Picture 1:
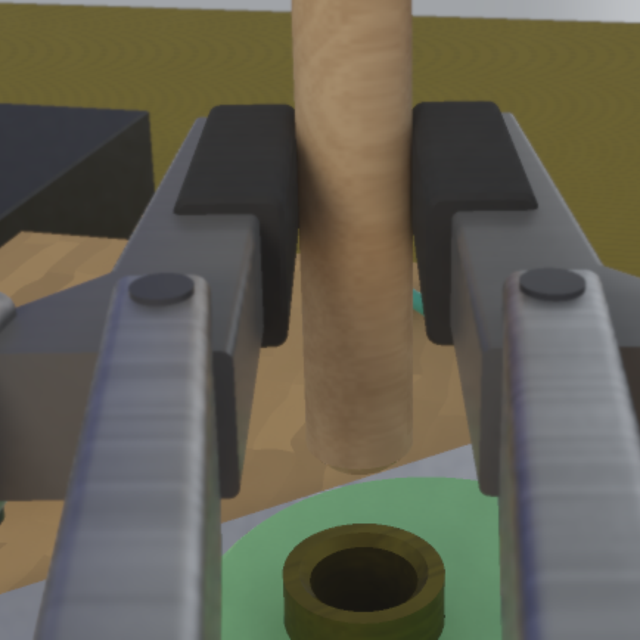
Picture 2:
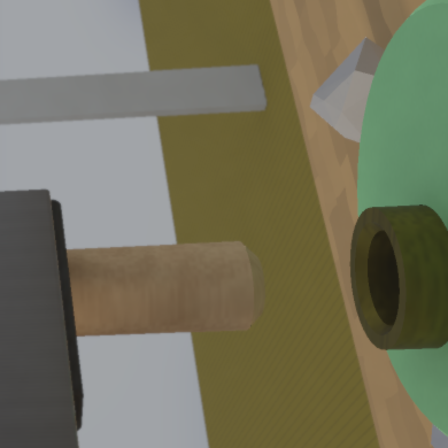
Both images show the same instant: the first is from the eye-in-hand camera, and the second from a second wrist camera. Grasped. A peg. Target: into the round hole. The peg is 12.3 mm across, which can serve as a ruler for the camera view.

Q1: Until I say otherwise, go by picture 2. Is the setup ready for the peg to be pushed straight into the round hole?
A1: Yes. It's lined up and straight, so push it straight in.
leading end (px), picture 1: [359, 455]
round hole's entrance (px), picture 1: [363, 570]
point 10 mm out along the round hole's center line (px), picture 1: [362, 498]
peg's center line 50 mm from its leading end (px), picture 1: [352, 30]
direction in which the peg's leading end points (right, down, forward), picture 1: [0.02, 0.94, 0.34]
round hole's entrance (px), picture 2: [376, 278]
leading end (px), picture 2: [256, 284]
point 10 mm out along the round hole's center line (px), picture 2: [300, 281]
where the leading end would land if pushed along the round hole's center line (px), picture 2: [376, 280]
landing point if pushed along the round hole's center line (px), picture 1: [361, 571]
